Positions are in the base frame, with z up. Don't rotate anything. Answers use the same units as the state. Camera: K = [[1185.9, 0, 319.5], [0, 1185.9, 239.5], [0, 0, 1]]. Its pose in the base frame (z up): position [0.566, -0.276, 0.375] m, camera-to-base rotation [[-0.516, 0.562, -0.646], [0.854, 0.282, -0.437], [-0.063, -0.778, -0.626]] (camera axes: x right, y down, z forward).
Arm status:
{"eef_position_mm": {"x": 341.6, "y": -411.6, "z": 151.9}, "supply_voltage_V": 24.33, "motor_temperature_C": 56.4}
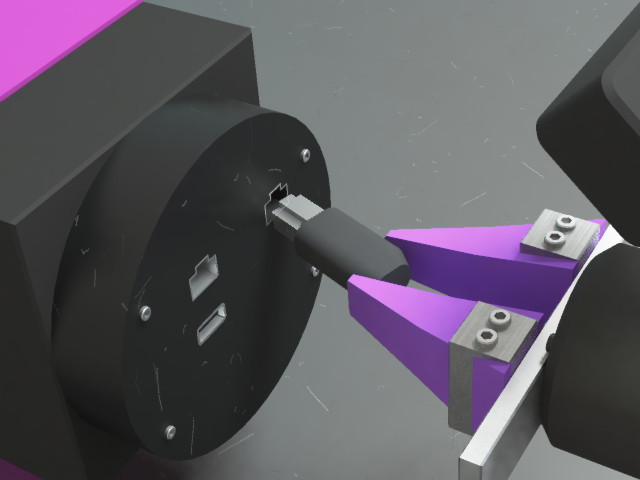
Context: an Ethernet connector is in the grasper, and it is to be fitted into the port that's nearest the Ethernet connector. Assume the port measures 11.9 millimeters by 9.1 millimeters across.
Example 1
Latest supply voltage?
24.33 V
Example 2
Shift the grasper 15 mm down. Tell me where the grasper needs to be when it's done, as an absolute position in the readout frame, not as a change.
{"x": 341.6, "y": -411.6, "z": 136.9}
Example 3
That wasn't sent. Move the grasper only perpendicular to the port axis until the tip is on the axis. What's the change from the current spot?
{"x": 1.2, "y": 0.0, "z": 2.6}
